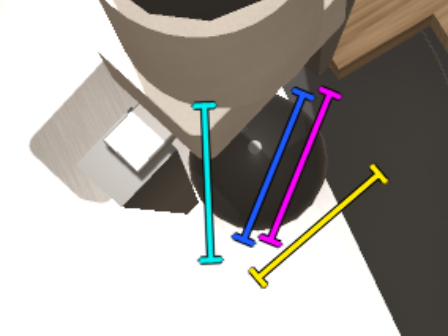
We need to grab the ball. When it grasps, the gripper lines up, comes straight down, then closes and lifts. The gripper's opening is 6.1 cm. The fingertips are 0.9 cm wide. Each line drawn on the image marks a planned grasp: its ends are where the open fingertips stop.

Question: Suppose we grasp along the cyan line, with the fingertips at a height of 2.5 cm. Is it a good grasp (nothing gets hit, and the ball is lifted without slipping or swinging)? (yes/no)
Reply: no
